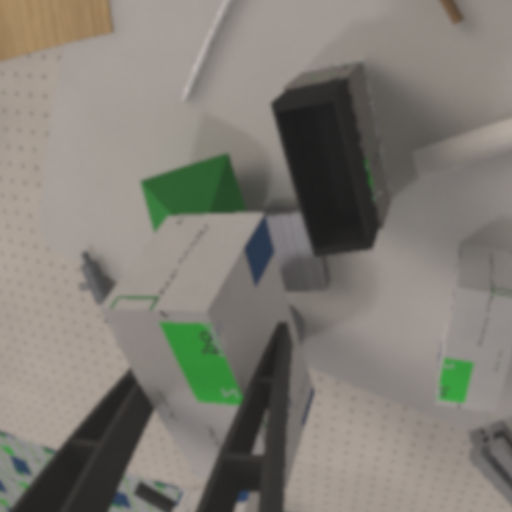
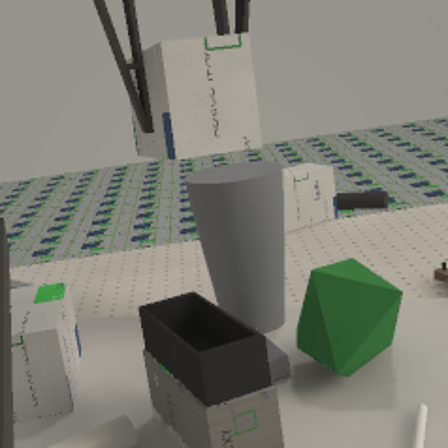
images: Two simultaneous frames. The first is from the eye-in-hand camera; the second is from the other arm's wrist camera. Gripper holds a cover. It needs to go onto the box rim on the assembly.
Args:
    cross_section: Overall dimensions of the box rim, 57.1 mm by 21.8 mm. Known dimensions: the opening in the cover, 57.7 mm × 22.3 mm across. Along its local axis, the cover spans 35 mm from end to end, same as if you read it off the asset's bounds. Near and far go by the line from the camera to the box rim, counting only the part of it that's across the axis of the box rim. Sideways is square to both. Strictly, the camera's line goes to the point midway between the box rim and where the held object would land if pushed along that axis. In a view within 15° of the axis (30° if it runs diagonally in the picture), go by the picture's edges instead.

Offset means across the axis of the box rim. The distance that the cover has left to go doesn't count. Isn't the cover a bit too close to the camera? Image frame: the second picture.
No

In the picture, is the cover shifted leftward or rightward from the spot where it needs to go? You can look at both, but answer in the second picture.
It's shifted rightward.

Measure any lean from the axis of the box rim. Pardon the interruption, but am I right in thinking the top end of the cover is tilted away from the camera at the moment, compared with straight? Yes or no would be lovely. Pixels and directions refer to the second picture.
Yes
